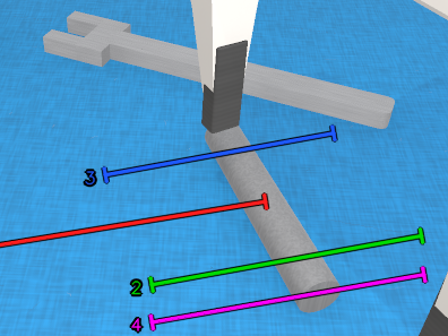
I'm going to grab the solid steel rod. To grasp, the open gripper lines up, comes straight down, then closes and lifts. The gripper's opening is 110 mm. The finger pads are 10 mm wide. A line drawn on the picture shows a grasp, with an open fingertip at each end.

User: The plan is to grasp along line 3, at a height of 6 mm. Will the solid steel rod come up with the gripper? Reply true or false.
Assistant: true
